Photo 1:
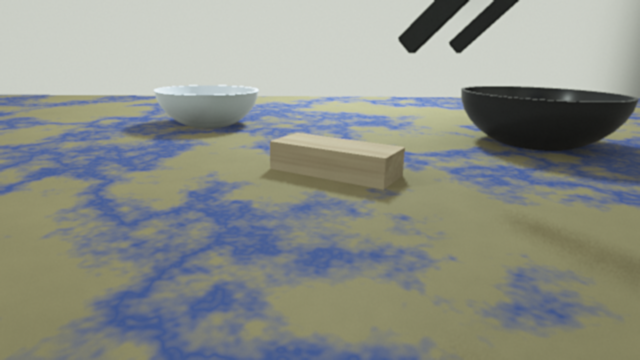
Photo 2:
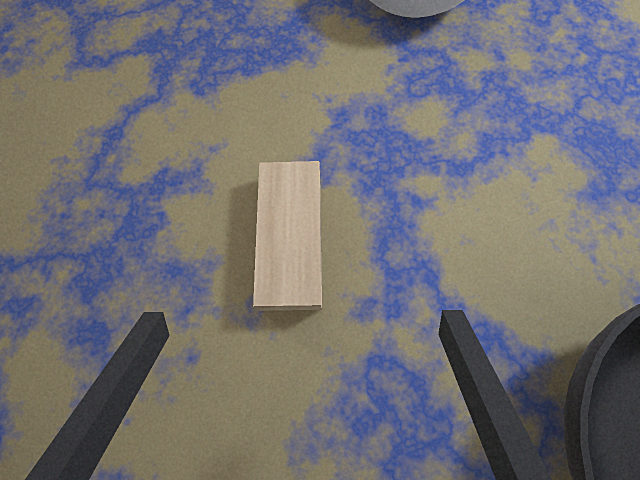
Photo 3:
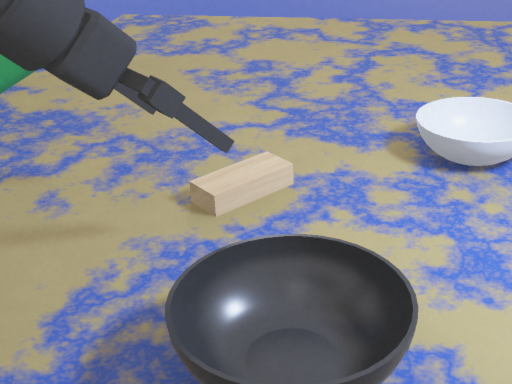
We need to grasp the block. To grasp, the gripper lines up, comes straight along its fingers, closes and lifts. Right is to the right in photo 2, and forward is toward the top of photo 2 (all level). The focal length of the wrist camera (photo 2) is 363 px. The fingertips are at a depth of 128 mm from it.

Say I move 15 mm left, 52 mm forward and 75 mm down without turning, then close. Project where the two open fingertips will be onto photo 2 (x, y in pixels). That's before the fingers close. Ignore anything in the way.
[208, 244] and [369, 242]

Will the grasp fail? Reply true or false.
false

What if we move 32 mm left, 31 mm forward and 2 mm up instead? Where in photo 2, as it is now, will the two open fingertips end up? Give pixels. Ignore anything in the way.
[92, 238] and [345, 235]

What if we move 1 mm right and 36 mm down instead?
[204, 329] and [418, 327]

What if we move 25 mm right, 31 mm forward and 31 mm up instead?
[217, 207] and [544, 202]

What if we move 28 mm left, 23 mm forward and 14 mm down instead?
[123, 267] and [354, 265]

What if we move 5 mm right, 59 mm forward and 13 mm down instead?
[209, 186] and [429, 182]

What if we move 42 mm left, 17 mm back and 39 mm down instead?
[107, 367] and [322, 367]

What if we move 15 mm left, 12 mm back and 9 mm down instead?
[134, 356] and [393, 355]

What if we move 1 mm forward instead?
[168, 319] and [439, 318]
